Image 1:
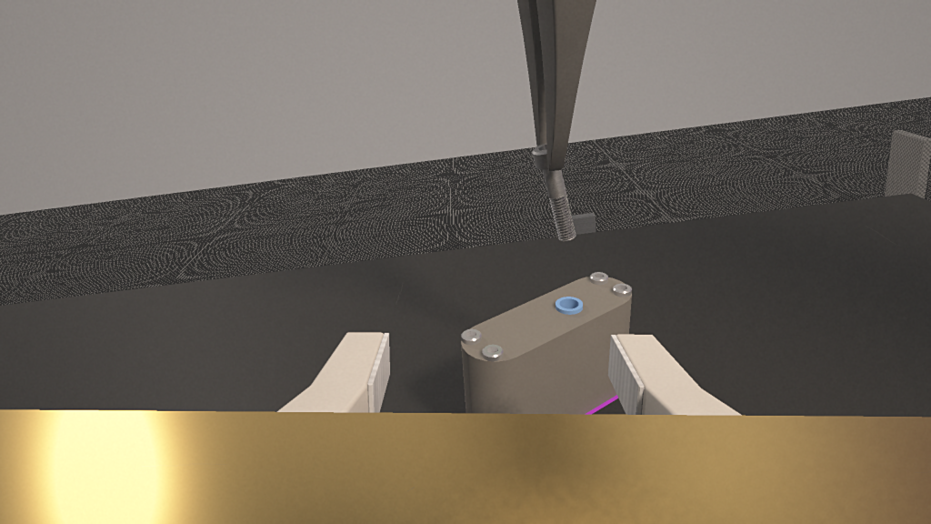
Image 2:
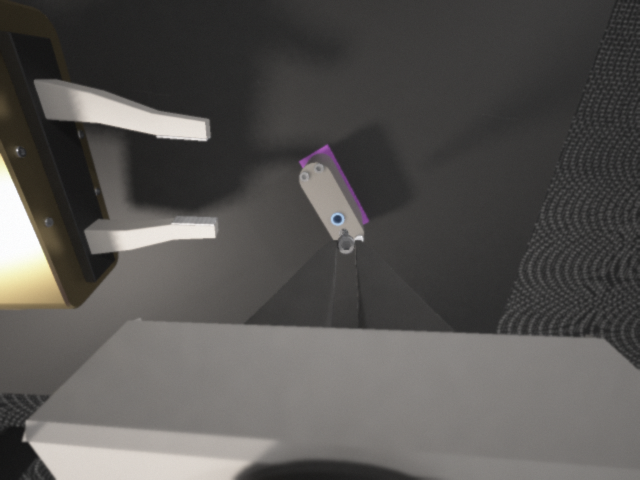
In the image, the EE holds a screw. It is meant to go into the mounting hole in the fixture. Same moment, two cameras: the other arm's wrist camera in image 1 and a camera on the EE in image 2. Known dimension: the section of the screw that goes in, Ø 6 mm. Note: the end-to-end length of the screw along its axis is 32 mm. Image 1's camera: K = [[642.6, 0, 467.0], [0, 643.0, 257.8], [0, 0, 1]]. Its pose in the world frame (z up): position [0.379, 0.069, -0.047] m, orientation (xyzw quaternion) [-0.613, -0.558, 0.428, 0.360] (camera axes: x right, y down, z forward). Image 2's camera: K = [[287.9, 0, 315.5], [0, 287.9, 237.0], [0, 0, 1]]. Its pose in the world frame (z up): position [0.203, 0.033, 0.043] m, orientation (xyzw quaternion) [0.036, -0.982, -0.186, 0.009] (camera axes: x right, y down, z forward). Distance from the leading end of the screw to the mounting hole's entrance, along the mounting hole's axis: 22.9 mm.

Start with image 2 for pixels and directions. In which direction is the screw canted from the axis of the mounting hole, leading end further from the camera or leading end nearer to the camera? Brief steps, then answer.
Leading end at (343, 233)
30 mm back along its center line: (346, 244)
If it were straight, that would be at (343, 256)
The difference has a component of 11.1 px nearer to the camera
At about 1.7 px/mm, that's 11.1 / 1.7 = 6.5 mm
Its back end leans asin(6.5 / 30) = 13° that way, so its leading end points further from the camera
Final answer: further
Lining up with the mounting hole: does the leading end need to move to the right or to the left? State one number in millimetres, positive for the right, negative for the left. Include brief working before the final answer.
Leading end at (343, 233), mounting hole at (337, 219)
Gap along the axis ≈ 22.9 mm
Pushed straight in, it lands at (344, 219)
Its miss has a component of 6.5 px to the right
Scale that way ≈ 1.45 px/mm
Offset = 6.5 / 1.45 = 4.5 mm
Final answer: -4.5
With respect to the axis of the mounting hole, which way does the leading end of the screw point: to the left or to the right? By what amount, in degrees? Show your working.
Leading end at (343, 233)
30 mm back along its center line: (346, 244)
If it were straight, that would be at (343, 256)
The difference has a component of 2.4 px to the right
At about 1.92 px/mm, that's 2.4 / 1.92 = 1.2 mm
Its back end leans asin(1.2 / 30) = 2° that way, so its leading end points to the left
Final answer: 2 degrees left
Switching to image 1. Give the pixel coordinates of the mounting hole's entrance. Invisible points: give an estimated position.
(569, 303)
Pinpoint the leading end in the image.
(567, 237)
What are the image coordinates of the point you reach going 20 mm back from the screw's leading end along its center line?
(554, 181)
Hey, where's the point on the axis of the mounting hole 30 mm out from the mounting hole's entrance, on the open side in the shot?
(570, 223)
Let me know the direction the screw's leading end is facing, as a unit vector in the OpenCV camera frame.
[0.27, 0.86, 0.42]
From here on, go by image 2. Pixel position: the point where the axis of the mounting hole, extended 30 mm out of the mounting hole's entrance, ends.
(336, 237)
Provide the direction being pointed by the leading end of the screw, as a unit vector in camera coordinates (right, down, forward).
[0.05, -0.21, 0.98]
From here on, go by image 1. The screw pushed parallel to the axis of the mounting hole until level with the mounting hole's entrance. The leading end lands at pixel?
(566, 297)
